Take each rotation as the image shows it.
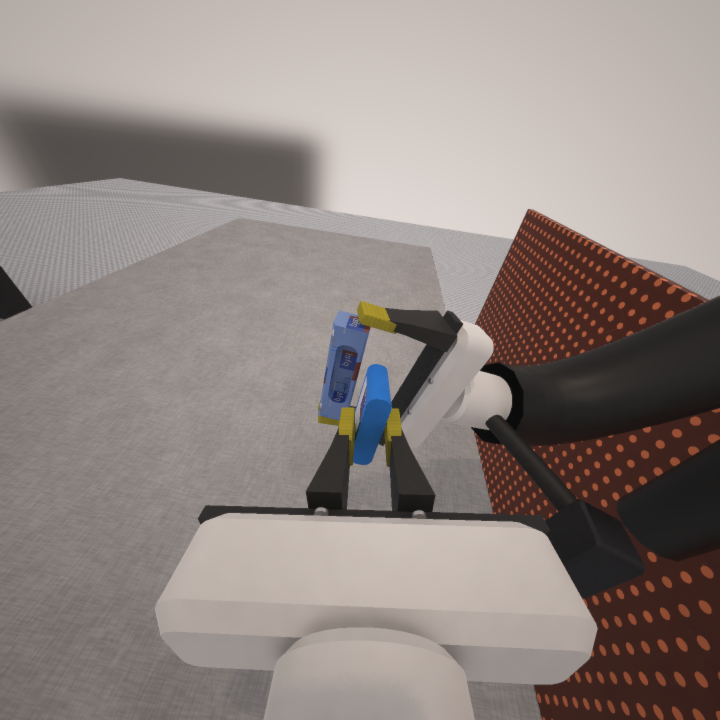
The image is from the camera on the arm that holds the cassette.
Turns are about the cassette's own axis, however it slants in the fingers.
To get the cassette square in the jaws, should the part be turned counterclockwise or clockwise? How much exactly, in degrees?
14° counterclockwise

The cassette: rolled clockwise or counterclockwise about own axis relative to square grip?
Clockwise
